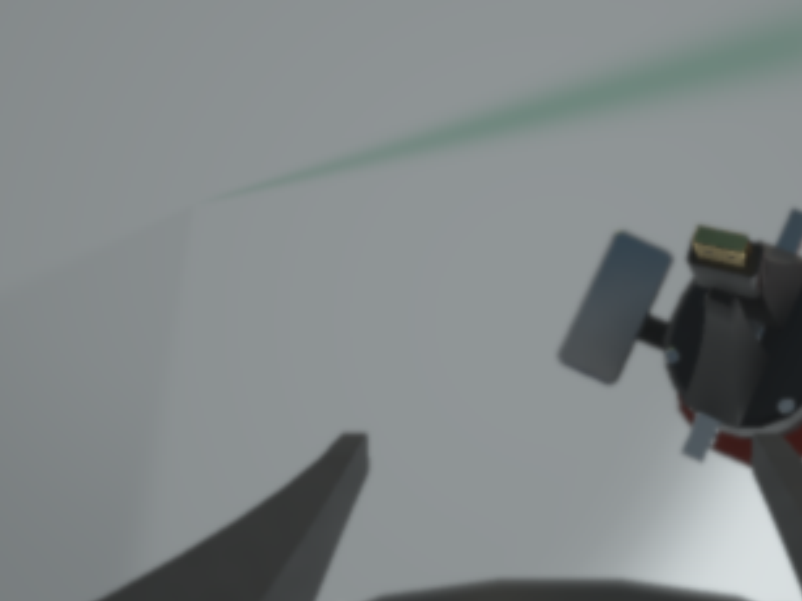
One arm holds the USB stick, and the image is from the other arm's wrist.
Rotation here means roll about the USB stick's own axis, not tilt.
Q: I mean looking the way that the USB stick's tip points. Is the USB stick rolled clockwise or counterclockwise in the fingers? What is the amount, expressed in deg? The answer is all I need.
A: Clockwise, 9°
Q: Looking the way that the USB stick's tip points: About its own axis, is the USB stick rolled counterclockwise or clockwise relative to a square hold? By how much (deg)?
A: Clockwise, 9°
